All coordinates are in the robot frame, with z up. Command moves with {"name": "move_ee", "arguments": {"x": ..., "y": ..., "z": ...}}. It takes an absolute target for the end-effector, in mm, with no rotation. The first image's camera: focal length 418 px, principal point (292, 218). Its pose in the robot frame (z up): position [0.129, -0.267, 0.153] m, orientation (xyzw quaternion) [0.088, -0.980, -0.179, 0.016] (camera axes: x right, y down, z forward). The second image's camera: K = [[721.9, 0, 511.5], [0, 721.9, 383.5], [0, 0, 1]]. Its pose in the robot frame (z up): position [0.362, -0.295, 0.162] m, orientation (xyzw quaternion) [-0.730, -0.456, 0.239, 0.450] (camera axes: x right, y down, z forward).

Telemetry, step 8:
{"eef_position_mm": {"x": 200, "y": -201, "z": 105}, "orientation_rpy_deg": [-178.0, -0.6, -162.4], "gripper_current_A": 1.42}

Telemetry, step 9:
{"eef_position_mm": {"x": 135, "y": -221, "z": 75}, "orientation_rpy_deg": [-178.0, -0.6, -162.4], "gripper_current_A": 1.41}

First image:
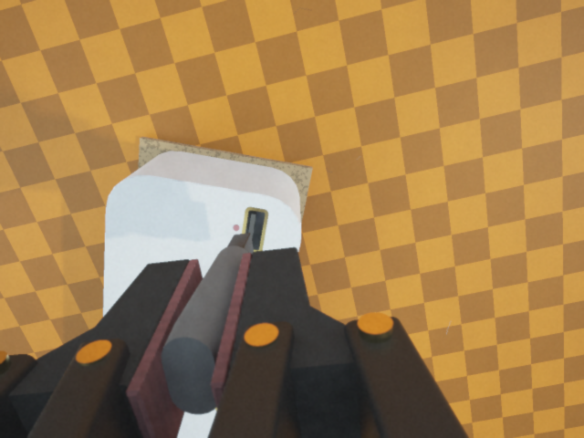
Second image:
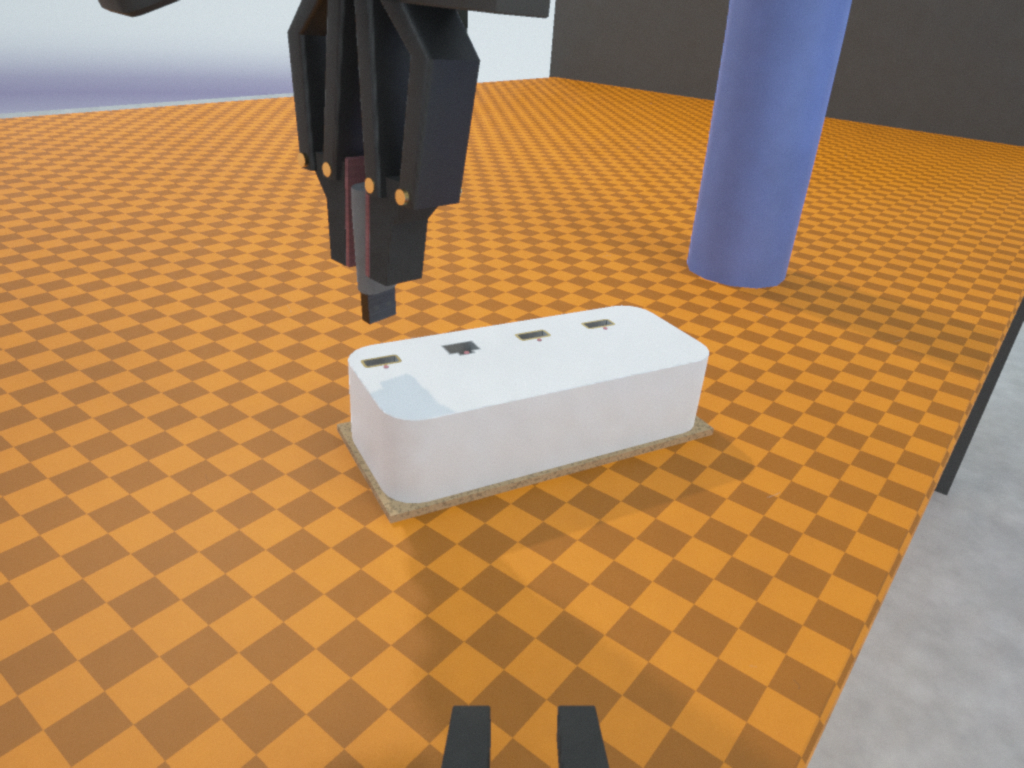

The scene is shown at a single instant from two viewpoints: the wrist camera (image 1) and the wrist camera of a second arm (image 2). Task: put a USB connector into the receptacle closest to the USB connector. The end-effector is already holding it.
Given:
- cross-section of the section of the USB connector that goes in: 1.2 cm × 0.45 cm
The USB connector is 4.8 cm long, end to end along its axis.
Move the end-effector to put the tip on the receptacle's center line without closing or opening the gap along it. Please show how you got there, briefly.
Now at {"x": 135, "y": -221, "z": 75}
Move by {"x": -1, "y": 0, "z": 0}
x: 135 - 1 = 134
y: -221 + 0 = -221
z: 75 + 0 = 75
Answer: {"name": "move_ee", "arguments": {"x": 134, "y": -221, "z": 75}}
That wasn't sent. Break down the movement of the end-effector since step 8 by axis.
{"x": -65, "y": -20, "z": -30}
